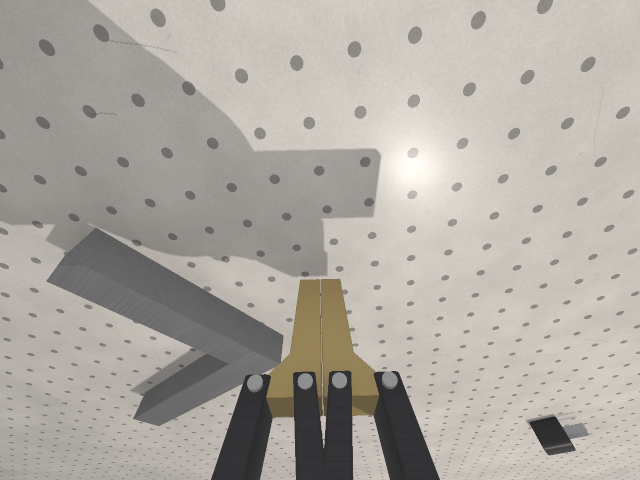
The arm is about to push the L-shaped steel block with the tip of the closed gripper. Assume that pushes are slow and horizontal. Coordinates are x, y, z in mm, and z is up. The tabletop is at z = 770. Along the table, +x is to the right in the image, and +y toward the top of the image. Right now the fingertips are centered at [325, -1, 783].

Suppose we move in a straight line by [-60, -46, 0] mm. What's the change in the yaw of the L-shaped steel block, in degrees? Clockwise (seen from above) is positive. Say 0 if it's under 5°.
0
